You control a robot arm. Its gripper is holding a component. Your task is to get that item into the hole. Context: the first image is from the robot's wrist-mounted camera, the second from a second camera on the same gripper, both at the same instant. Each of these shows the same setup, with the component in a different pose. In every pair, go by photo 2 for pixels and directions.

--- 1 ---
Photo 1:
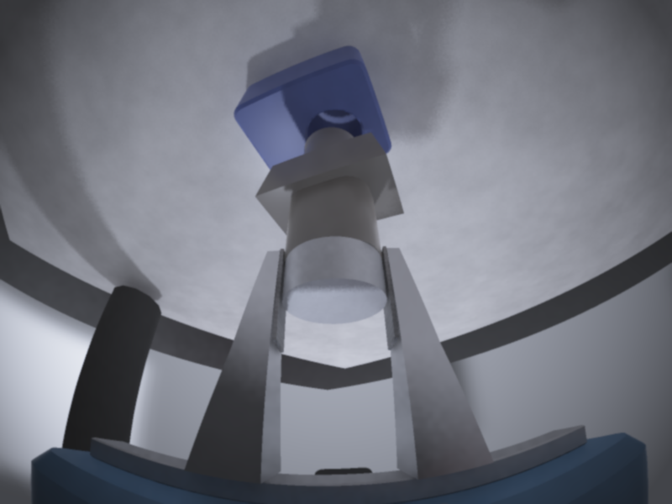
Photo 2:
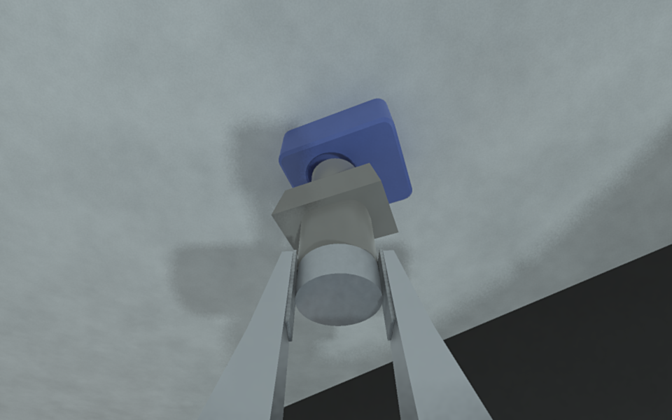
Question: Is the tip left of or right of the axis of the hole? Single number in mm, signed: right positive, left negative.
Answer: +2

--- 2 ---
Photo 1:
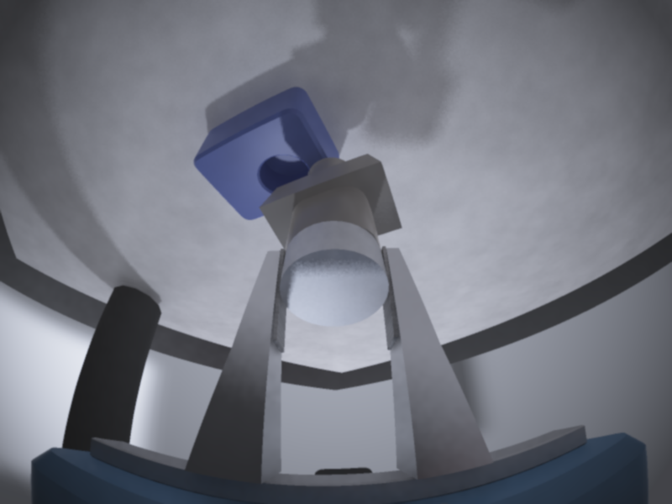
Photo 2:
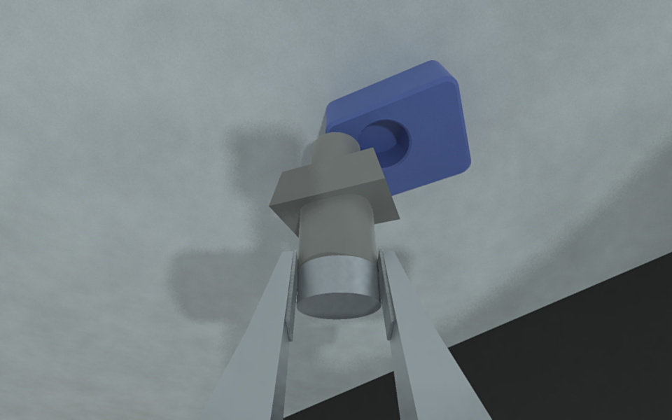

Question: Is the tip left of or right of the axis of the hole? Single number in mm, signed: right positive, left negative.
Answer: -22

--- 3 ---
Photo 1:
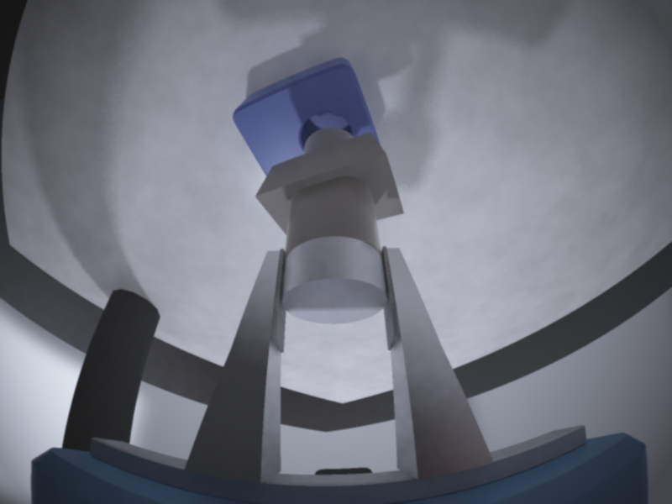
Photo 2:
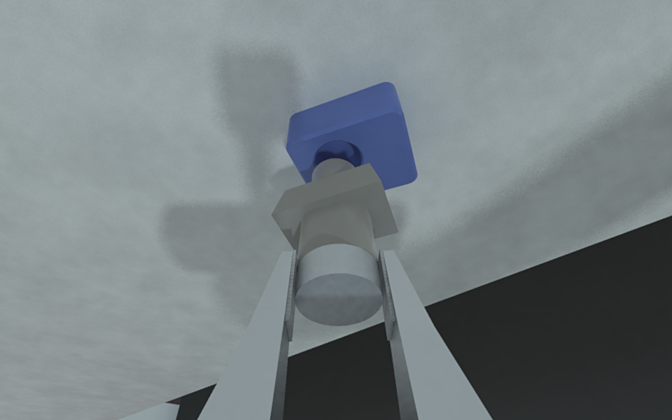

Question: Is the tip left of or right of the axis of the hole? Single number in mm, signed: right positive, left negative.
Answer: -2
